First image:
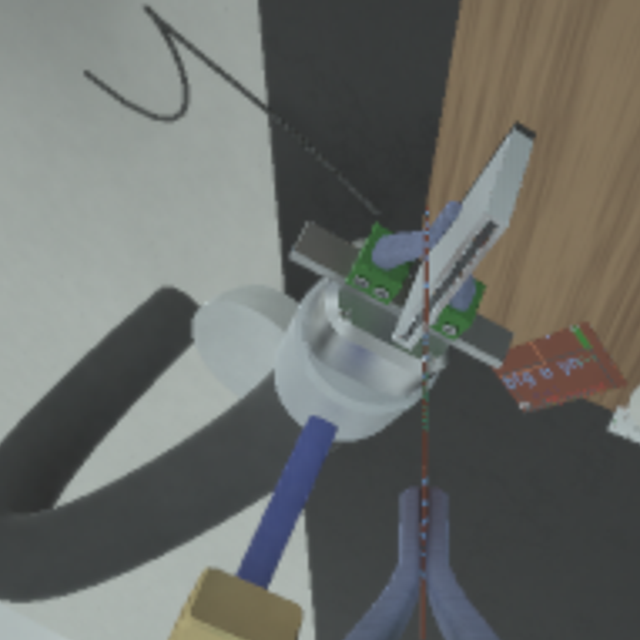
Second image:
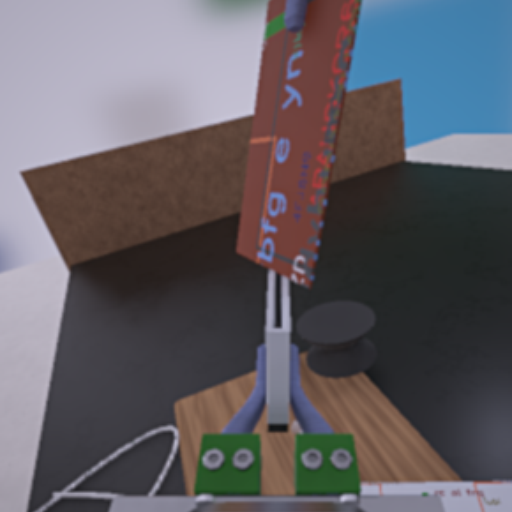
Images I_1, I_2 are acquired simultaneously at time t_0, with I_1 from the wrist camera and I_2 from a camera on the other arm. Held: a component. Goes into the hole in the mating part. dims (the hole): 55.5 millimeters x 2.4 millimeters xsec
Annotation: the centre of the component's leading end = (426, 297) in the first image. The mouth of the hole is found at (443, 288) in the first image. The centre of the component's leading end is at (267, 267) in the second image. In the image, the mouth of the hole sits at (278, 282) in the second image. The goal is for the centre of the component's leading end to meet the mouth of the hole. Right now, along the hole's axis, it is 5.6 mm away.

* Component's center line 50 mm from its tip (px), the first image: (424, 428)
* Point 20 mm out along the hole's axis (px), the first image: (424, 341)
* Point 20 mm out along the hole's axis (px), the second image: (278, 225)
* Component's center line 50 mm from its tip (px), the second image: (291, 105)
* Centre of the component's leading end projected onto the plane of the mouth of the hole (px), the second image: (267, 282)
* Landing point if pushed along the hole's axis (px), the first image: (431, 283)

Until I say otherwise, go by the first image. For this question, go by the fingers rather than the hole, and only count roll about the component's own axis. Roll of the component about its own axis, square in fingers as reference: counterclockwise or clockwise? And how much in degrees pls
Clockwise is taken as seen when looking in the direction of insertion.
0.0 degrees

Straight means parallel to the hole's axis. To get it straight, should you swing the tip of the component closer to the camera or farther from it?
closer

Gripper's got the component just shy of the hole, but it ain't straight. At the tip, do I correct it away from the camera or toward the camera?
Toward

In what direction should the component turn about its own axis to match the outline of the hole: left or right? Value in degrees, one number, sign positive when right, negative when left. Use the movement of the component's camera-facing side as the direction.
26.4

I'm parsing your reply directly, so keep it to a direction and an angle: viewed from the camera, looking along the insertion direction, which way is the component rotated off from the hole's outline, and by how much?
counterclockwise 26.4°

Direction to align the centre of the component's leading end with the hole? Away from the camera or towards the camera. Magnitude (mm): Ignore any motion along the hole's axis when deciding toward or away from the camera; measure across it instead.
Away, 0.3 mm

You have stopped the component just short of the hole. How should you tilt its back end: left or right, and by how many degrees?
Left, 11.5°
